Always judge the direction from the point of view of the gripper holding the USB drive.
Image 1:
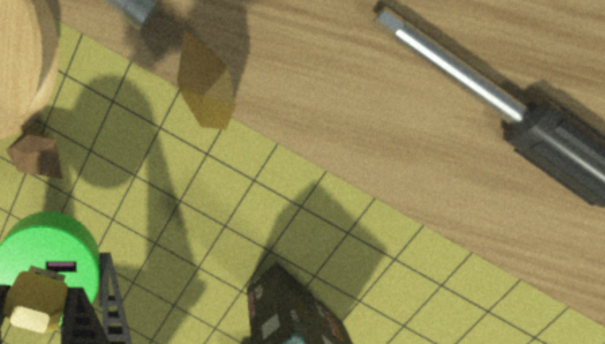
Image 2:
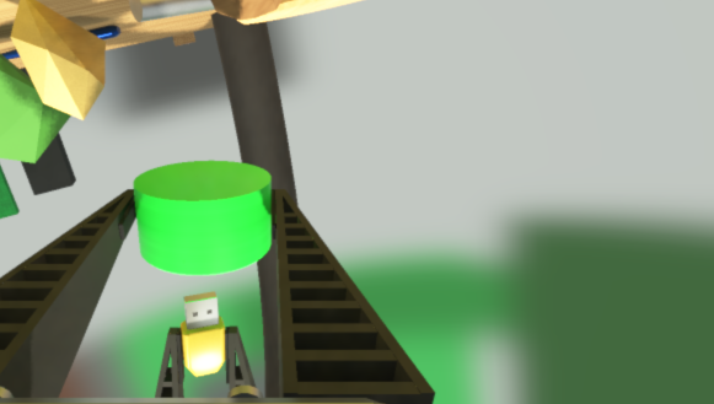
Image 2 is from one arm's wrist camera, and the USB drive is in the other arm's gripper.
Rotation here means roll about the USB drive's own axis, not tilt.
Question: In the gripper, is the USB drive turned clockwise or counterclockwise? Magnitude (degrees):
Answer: 15° clockwise
